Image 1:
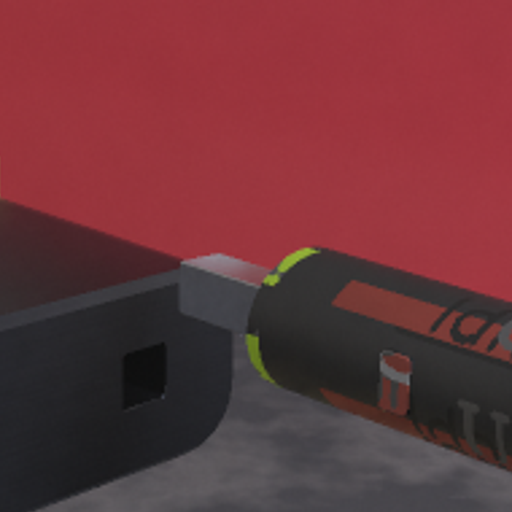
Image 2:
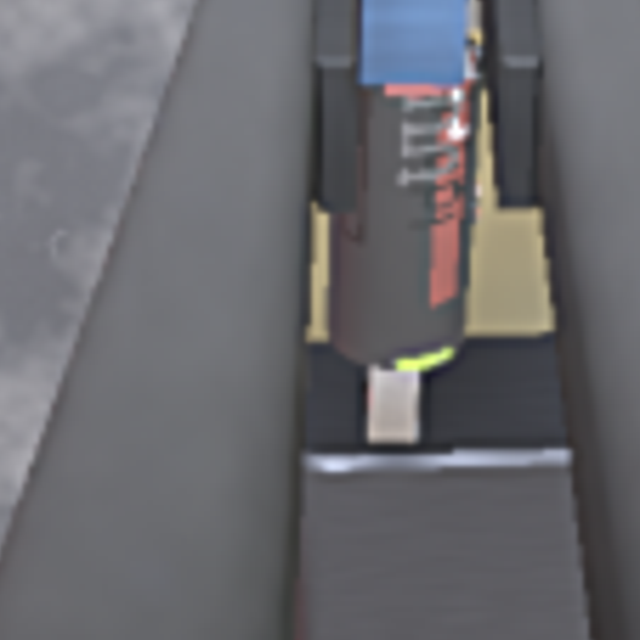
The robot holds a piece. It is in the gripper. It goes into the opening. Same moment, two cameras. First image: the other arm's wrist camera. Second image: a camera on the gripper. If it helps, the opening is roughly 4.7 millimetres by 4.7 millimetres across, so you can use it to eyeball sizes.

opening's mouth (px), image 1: x=144, y=376
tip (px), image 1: x=198, y=282
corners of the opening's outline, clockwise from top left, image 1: x=122, y=355, x=166, y=342, x=165, y=396, x=122, y=410
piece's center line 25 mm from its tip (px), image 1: x=453, y=367
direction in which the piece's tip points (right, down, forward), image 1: [-0.75, -0.31, 0.59]
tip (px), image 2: x=391, y=424
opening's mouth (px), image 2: x=389, y=396
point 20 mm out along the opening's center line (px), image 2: x=389, y=222
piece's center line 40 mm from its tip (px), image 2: x=410, y=39
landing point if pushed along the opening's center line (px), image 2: x=390, y=473
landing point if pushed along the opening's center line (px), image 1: x=147, y=265

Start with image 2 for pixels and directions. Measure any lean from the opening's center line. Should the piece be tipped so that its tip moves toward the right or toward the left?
Its tip should move toward the right.

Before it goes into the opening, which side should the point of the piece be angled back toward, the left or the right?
It should be angled back toward the right.

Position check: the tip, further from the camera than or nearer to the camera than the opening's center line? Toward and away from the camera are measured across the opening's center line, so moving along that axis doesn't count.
nearer

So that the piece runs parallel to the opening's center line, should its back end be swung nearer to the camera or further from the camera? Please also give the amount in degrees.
further, 1 deg

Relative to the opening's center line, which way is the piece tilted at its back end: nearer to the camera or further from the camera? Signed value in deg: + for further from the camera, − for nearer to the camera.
-1

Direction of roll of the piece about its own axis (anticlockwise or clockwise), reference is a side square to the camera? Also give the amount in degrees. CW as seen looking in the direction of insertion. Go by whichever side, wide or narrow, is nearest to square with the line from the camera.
Unclear from this view: probably between 24 deg clockwise and 17 deg anticlockwise. A closer look or another angle would help.

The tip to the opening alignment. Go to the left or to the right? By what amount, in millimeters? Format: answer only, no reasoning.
0 mm

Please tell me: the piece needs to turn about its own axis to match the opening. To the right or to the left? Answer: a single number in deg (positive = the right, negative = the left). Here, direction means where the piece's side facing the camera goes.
2

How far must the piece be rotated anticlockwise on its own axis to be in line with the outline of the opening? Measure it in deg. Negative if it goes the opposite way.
2

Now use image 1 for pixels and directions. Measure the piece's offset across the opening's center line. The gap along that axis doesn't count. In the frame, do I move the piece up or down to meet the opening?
down

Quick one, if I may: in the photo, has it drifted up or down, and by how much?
Up, 8 mm
